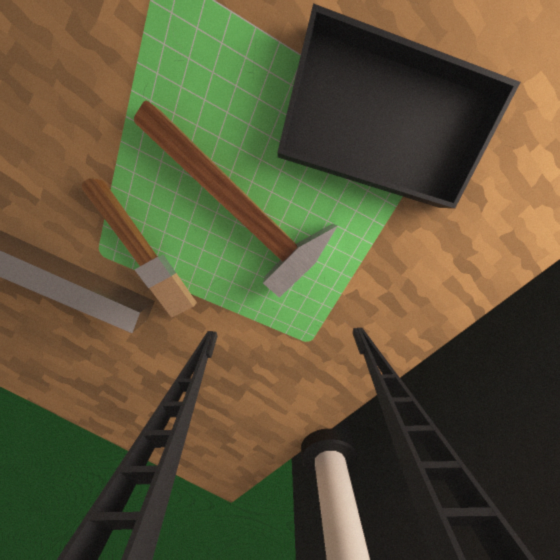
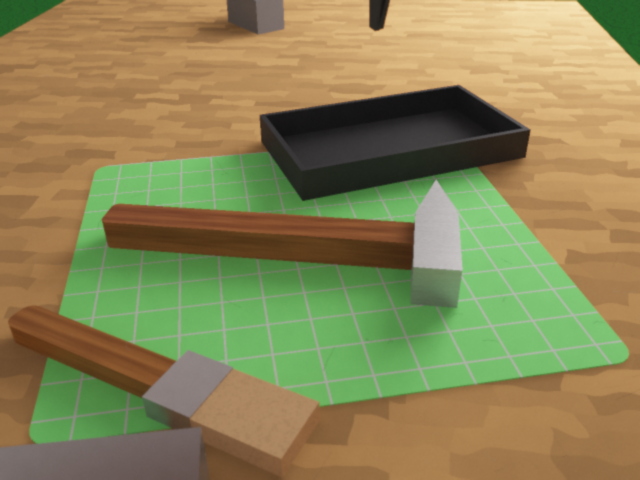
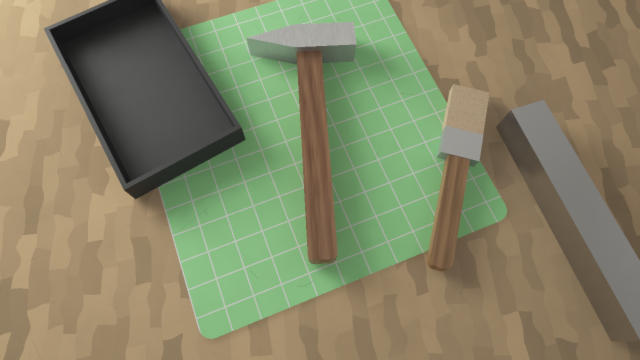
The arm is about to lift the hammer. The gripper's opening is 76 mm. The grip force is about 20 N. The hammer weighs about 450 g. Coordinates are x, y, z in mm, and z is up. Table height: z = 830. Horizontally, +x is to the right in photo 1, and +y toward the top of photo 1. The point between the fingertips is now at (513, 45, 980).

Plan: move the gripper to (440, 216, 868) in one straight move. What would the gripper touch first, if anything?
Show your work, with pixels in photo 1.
Path of the gripper's tip: (284, 331) to (190, 63)
Height above the table: 150 mm to 38 mm
Nothing is in the way.
Answer: Nothing

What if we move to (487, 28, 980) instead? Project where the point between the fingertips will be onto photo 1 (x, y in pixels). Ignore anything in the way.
(239, 357)

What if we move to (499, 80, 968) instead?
(259, 266)
